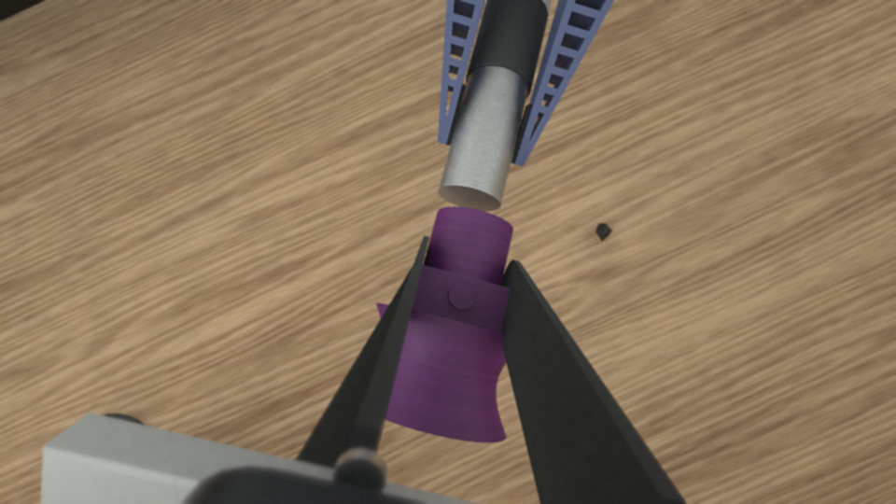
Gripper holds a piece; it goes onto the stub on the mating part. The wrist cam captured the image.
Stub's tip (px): (469, 199)
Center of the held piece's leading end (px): (475, 221)
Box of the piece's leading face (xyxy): [437, 206, 513, 234]
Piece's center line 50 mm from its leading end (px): (444, 346)
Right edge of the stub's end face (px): (500, 206)
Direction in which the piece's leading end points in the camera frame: [0.24, -0.95, 0.19]
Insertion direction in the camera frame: [0.24, -0.95, 0.19]
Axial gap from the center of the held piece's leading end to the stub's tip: 8 mm
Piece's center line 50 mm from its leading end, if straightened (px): (444, 346)
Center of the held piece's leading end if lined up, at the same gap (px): (464, 218)
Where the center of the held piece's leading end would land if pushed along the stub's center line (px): (479, 201)
